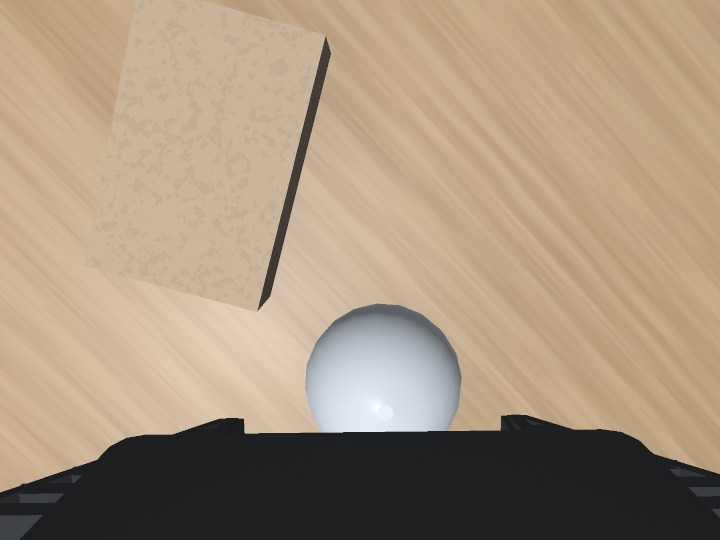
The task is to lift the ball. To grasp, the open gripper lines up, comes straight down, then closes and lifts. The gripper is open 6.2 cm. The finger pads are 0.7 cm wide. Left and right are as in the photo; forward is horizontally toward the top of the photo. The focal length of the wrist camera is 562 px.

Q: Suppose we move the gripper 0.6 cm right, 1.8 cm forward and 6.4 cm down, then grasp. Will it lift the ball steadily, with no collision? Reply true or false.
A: false
